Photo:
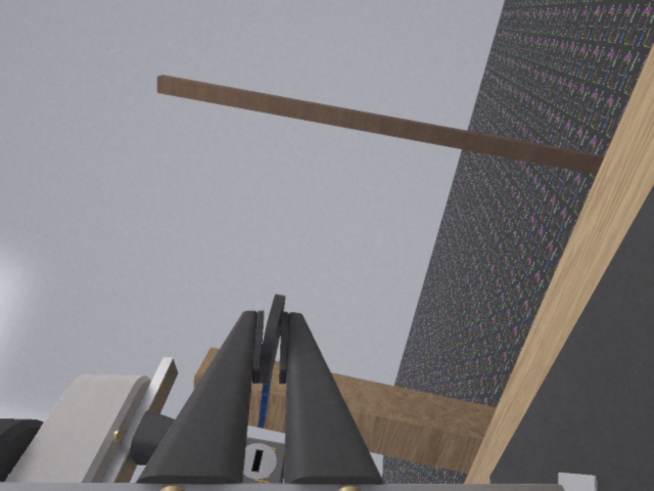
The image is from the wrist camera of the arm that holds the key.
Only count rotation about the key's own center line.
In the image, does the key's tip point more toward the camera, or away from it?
Away
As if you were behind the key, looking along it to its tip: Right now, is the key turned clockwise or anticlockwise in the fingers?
Clockwise
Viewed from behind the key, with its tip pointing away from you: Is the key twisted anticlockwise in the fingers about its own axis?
No
